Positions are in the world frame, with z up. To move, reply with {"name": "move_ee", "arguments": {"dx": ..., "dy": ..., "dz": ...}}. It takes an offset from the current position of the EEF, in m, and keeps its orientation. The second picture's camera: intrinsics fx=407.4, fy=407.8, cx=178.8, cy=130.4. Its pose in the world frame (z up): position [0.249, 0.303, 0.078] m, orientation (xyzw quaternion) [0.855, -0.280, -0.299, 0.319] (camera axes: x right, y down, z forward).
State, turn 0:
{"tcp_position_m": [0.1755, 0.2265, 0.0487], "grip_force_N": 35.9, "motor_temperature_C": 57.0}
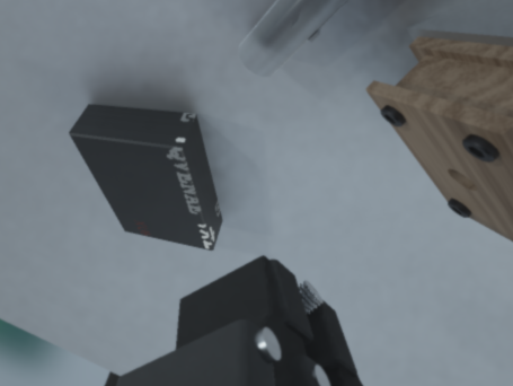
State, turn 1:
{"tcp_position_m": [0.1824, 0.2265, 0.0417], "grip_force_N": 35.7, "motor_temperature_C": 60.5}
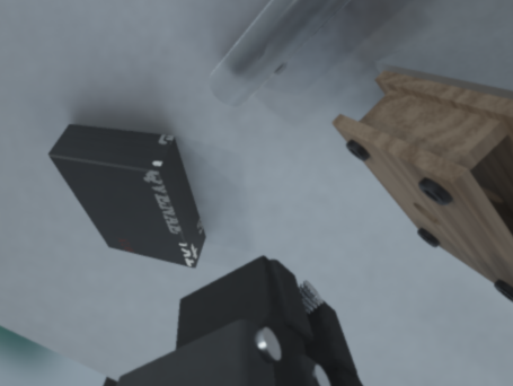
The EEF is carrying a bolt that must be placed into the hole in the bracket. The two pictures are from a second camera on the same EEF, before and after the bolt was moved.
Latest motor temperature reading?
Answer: 60.5 C

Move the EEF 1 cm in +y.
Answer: {"name": "move_ee", "arguments": {"dx": 0.0000, "dy": 0.0100, "dz": 0.0000}}

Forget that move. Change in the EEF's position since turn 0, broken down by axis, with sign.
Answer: [0.0069, 0.0000, -0.0070]
